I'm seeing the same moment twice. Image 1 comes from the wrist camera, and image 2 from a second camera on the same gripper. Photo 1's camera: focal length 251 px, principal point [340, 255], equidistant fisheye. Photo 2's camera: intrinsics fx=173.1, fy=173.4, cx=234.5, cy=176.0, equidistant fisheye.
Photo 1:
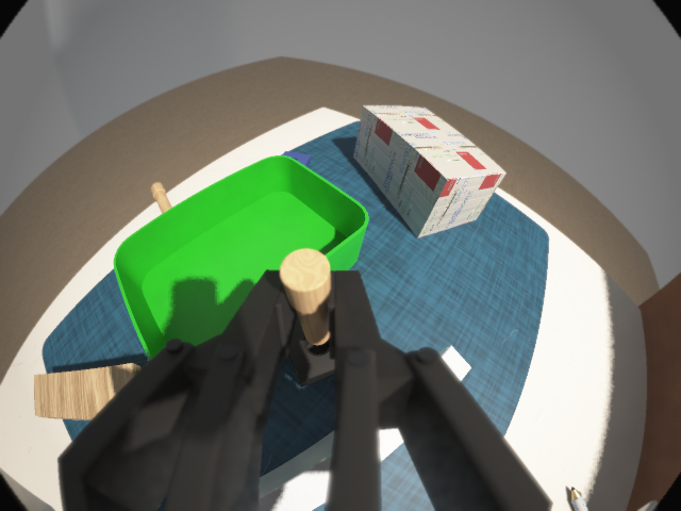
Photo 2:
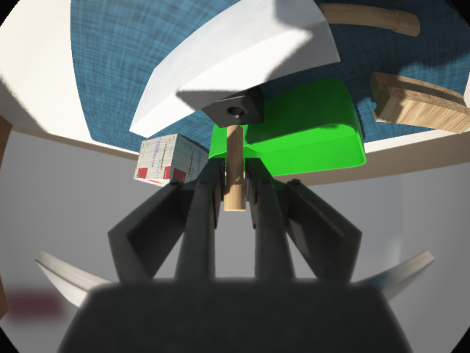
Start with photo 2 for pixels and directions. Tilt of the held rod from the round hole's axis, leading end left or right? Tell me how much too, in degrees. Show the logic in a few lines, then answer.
Leading end at [235, 129]
50 mm back along its center line: [235, 191]
If it were straight, that would be at [228, 191]
The difference has a component of 6.6 px right
At about 1.39 px/mm, that's 6.6 / 1.39 = 4.7 mm
Its tail end leans asin(4.7 / 50) = 5° that way, so its leading end points left
So: Left, 5°
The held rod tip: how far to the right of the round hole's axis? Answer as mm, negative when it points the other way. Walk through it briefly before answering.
Leading end at [235, 129], round hole at [235, 112]
Gap along the axis ≈ 15.9 mm
Pushed straight in, it lands at [236, 112]
Its miss has a component of 1.0 px right
Scale that way ≈ 1.19 px/mm
Offset = 1.0 / 1.19 = 0.8 mm
So: +0.8
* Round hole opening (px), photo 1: [317, 342]
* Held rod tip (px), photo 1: [317, 333]
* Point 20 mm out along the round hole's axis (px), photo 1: [319, 331]
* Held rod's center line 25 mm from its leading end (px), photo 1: [313, 315]
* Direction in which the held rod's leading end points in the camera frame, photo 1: [-0.02, 0.58, 0.81]
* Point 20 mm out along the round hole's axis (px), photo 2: [233, 133]
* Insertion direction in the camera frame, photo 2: [0.10, -0.97, 0.21]
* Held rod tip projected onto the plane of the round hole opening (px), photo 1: [316, 341]
